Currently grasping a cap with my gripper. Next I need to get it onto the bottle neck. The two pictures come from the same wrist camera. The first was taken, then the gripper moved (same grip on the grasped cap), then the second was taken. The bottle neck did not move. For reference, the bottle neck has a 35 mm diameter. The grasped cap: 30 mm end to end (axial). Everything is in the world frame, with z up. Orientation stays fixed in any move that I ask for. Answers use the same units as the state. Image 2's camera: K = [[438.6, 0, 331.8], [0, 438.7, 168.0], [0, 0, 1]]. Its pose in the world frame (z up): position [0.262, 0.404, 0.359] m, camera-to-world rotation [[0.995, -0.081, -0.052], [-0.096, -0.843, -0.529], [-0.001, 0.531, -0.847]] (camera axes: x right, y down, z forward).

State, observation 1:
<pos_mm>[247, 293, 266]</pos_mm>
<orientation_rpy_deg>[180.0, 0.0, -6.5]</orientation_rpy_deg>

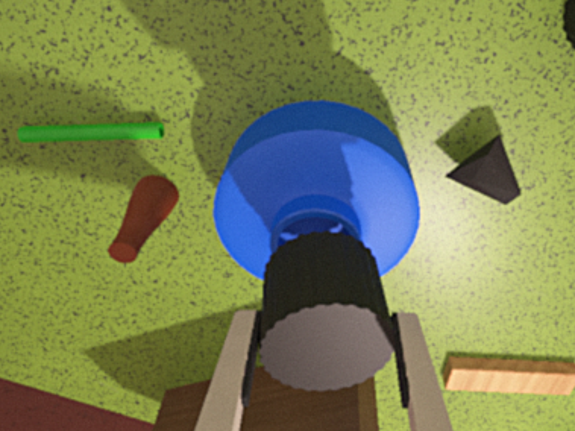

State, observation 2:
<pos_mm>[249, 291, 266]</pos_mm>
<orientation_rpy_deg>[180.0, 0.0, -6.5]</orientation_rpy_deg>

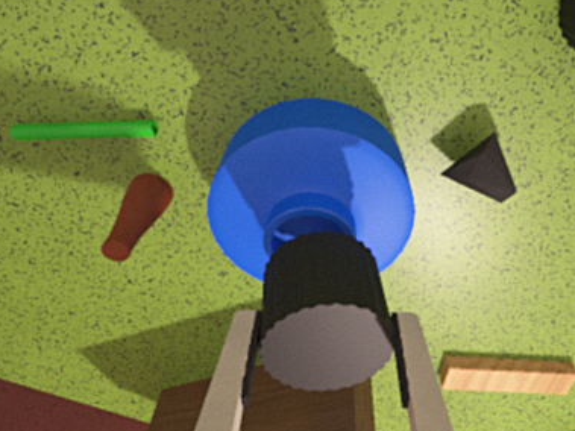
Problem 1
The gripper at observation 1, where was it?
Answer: [247, 293, 266]
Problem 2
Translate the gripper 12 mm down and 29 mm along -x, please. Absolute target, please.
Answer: [220, 291, 254]
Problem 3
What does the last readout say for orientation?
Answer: [180.0, 0.0, -6.5]
